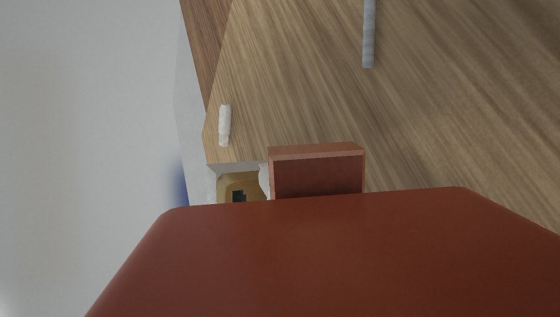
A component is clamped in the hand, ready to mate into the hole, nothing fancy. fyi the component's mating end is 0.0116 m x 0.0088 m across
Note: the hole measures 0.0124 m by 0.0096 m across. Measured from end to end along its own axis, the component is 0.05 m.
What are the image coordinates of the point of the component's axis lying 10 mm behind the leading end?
[267, 175]
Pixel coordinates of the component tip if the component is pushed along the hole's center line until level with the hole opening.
[263, 170]
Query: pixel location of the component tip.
[264, 171]
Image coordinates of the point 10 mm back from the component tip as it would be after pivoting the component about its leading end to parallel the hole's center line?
[270, 175]
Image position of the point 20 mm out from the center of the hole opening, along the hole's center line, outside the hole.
[248, 210]
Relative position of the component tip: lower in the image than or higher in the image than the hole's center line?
higher
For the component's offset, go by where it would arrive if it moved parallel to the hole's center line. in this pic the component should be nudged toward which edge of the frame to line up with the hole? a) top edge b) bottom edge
b
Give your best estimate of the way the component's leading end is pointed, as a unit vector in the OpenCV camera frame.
[-0.25, -0.21, 0.95]
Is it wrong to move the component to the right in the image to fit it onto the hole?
Yes
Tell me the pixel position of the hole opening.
[237, 199]
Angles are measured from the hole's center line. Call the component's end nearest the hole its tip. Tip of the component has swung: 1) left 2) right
2
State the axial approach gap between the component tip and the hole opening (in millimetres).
1.8 mm
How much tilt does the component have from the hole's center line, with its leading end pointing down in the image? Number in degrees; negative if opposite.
0
